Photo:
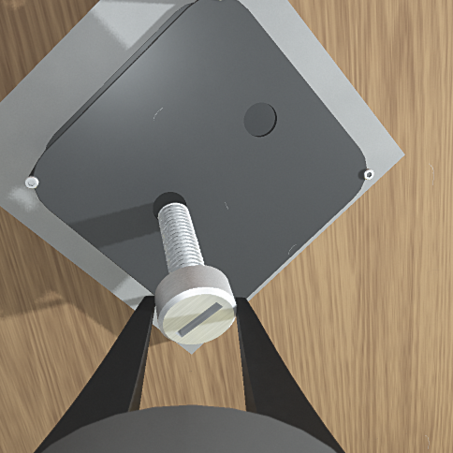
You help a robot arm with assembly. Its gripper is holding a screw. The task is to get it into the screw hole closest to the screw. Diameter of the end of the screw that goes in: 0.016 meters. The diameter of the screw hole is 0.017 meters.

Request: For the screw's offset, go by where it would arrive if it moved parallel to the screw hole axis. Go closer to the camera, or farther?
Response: Closer.
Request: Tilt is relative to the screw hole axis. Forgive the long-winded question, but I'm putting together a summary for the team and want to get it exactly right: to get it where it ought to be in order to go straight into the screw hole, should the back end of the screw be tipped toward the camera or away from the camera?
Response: Toward
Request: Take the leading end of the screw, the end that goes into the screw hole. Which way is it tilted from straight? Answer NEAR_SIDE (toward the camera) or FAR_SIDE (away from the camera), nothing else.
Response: NEAR_SIDE
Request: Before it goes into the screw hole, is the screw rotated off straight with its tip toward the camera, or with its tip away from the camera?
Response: It's rotated with its tip toward the camera.
